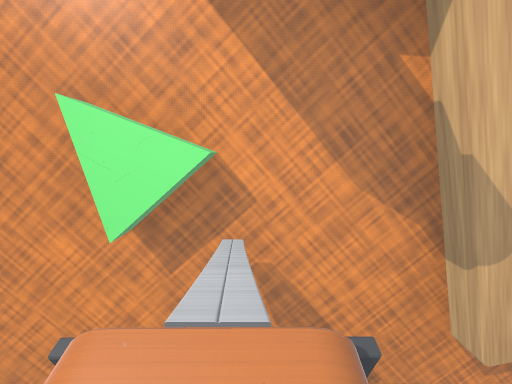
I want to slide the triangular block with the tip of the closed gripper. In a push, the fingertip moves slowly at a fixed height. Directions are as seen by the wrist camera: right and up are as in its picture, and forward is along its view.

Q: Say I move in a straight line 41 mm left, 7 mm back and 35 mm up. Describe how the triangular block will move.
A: It slides along with almost no turn.

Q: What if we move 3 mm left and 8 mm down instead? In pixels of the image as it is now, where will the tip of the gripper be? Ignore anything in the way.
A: (228, 257)

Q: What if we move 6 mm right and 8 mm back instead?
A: (243, 247)
